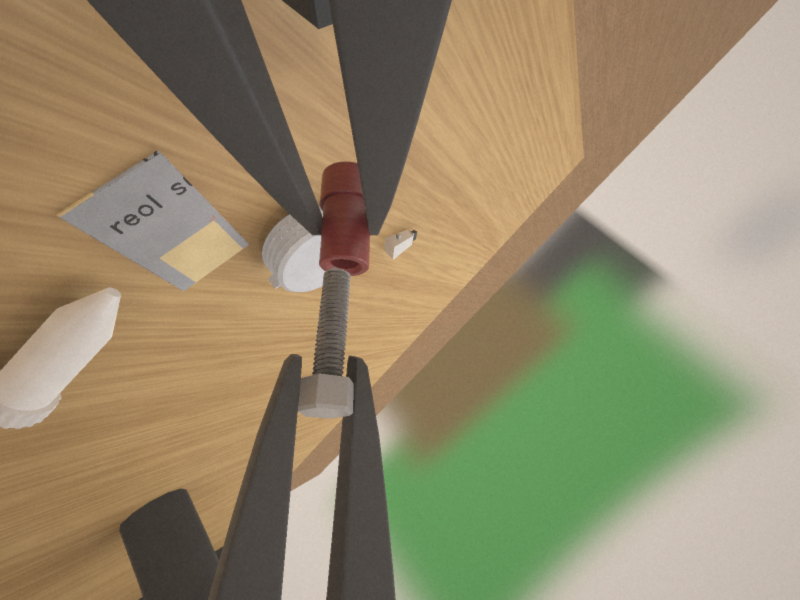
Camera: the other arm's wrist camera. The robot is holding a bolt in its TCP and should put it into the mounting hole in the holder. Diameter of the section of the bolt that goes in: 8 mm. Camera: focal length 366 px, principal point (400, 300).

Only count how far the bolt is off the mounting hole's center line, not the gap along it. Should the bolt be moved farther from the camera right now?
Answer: Yes
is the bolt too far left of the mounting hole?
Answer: yes
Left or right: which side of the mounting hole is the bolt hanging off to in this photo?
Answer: left
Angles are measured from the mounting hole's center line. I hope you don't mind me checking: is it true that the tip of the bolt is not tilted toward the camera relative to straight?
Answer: Yes
